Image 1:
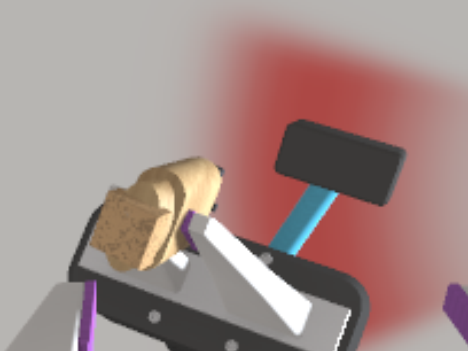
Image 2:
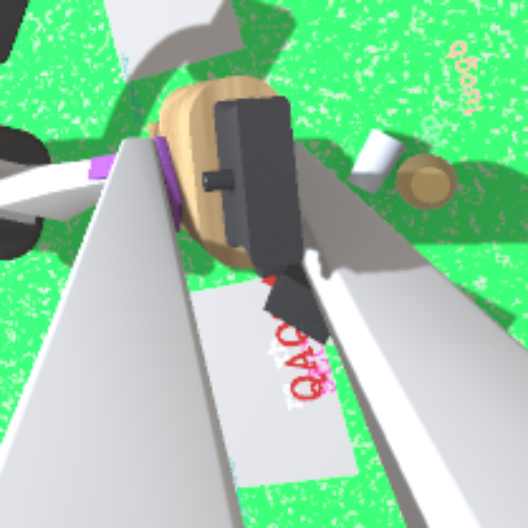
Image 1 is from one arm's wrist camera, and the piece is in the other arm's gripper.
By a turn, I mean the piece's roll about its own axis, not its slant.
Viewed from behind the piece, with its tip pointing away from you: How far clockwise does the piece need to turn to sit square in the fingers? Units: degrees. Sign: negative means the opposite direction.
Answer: +6

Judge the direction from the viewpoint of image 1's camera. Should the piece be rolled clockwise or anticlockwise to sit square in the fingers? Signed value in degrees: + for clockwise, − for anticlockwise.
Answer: -6

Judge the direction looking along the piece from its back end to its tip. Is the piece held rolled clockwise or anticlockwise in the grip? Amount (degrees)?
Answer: Anticlockwise, 6 degrees

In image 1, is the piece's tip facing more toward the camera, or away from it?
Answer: Toward

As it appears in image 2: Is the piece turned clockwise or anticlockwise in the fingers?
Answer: Anticlockwise
